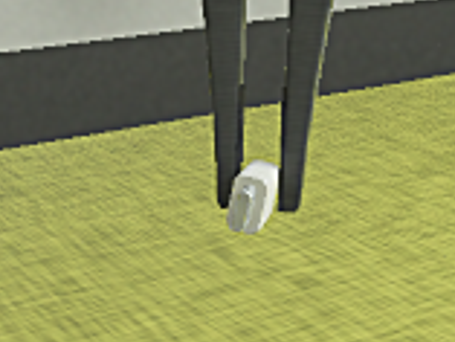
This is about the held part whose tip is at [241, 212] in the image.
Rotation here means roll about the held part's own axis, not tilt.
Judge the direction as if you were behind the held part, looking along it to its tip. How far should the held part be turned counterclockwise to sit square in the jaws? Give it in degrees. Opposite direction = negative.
-11
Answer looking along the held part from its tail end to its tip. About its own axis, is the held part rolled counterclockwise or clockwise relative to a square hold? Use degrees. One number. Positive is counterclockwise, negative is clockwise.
11
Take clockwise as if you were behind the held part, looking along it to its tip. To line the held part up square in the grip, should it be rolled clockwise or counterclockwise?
clockwise
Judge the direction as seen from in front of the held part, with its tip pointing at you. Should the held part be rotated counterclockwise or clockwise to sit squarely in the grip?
counterclockwise
